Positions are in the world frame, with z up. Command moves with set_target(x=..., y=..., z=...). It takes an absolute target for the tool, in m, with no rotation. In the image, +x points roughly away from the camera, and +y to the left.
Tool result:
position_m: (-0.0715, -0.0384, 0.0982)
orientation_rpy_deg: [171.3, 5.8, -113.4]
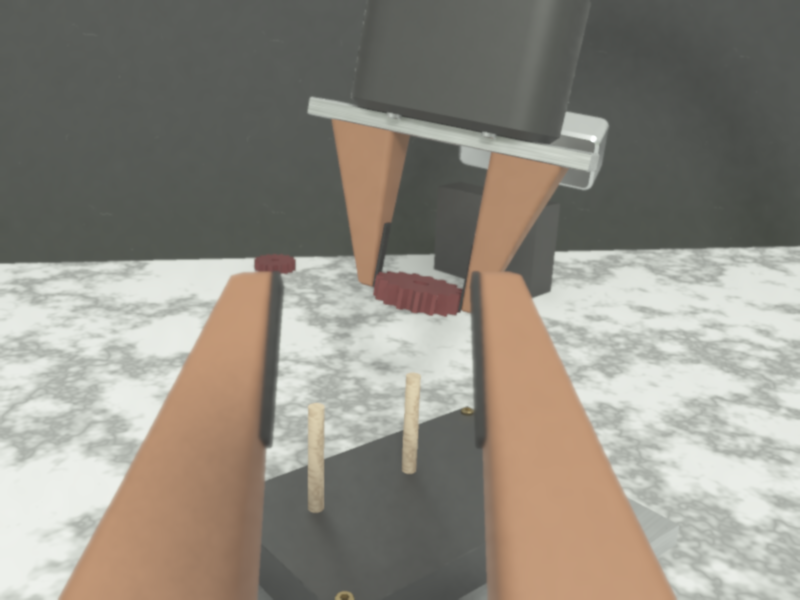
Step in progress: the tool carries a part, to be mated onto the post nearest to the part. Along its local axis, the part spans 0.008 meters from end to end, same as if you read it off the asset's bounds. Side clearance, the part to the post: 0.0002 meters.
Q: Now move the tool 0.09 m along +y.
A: set_target(x=-0.0715, y=0.0516, z=0.0982)
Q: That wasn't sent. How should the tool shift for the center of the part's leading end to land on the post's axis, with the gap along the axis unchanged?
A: set_target(x=-0.0728, y=-0.0383, z=0.0982)
